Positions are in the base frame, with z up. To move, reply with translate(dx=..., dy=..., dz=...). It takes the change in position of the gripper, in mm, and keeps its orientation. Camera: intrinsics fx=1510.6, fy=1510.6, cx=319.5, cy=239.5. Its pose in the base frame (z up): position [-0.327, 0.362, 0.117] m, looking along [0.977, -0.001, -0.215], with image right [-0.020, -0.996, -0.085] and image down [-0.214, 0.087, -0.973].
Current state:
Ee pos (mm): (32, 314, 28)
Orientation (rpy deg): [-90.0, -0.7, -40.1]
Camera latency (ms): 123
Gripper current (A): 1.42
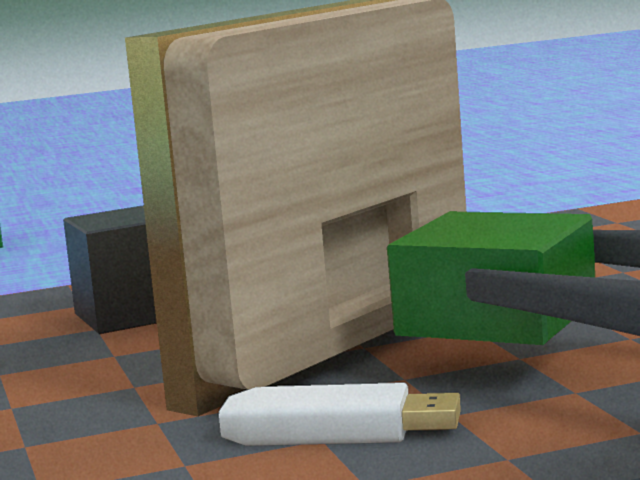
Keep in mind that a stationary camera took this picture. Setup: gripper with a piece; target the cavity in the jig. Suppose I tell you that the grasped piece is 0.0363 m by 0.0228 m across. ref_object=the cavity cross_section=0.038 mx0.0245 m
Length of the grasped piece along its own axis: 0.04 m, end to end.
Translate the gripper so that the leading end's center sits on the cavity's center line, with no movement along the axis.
translate(dx=0, dy=0, dz=2)

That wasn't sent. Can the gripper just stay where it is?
translate(dx=0, dy=0, dz=0)
